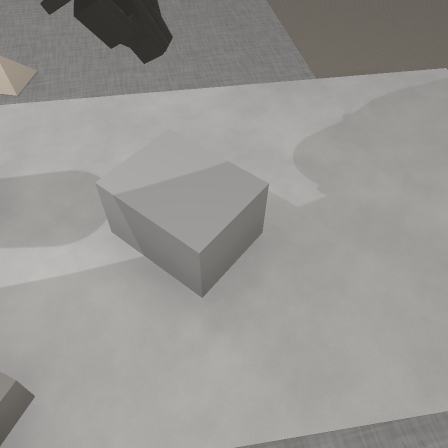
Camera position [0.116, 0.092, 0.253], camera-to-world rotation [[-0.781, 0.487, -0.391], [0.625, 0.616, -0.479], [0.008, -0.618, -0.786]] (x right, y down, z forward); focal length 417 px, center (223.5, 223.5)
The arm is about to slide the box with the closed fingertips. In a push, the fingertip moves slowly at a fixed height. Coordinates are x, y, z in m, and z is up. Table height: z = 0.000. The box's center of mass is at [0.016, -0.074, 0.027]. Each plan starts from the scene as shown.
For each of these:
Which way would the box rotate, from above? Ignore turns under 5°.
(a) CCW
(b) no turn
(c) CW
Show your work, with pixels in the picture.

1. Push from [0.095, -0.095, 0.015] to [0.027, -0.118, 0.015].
Center of mass: [184, 209]
Path: [74, 256] to [141, 192]
Looking along the push, its line passes 0.045 m left of the center of mass.
Pushing on the left turns it clockwise.
Answer: c

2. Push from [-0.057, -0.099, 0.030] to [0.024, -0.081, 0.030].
Center of mass: [184, 209]
Path: [240, 144] to [169, 206]
Looking along the push, its line passes 0.008 m right of the center of mass.
Pushing on the right turns it counterclockwise.
Answer: a

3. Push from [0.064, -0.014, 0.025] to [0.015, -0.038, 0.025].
Center of mass: [184, 209]
Path: [178, 308] to [217, 241]
Looking along the push, its line passes 0.033 m right of the center of mass.
Pushing on the right turns it counterclockwise.
Answer: a
